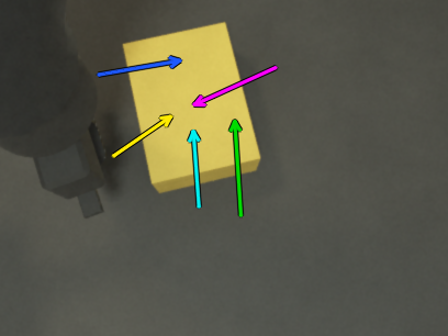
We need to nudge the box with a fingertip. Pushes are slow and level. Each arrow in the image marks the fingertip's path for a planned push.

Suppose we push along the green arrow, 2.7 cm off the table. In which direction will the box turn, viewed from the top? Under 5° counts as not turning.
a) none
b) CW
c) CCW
c
